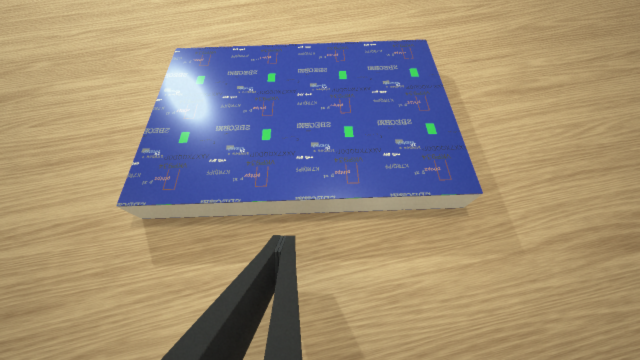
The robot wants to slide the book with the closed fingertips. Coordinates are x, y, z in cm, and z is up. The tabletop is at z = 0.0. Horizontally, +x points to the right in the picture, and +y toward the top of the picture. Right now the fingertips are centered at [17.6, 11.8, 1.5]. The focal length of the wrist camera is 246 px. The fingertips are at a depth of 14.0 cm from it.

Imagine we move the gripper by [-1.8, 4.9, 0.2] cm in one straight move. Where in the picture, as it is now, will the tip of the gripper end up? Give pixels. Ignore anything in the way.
[261, 175]

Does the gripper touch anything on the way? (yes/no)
yes
